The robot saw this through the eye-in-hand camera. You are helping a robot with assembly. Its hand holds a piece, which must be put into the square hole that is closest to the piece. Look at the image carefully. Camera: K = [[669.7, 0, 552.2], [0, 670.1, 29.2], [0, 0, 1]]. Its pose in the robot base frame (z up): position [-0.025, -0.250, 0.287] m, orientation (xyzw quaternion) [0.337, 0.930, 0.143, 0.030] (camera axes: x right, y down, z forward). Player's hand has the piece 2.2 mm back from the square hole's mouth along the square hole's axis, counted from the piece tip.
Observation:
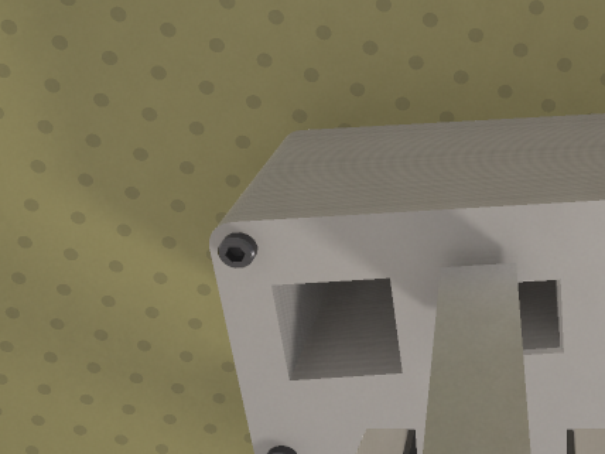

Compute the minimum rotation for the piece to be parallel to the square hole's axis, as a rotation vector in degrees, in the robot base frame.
[2, 2, 0]
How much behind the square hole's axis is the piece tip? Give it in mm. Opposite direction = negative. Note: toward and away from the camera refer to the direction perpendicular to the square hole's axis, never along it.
-6.7
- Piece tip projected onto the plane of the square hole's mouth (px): (480, 289)
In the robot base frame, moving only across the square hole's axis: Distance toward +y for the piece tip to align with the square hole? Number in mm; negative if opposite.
10.1
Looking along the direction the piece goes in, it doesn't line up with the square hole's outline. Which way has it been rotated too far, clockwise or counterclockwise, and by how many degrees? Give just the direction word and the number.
clockwise 2
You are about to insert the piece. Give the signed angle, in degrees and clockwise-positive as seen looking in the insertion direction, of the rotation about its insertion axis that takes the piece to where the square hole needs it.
-2°
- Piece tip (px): (479, 296)
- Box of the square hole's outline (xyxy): [474, 281, 560, 355]
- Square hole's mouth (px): (518, 319)
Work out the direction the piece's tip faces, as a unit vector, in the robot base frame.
[0.04, -0.04, -1.00]
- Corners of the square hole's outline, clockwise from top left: (474, 287), (557, 281), (560, 349), (480, 355)
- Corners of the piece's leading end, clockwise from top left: (440, 267), (516, 262), (517, 325), (444, 330)
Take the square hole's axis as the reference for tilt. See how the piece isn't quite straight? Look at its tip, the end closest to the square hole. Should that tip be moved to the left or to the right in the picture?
Right
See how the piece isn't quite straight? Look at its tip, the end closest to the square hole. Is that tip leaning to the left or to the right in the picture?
Left
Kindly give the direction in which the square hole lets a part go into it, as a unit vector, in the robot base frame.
[0.00, 0.00, -1.00]
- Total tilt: 3°
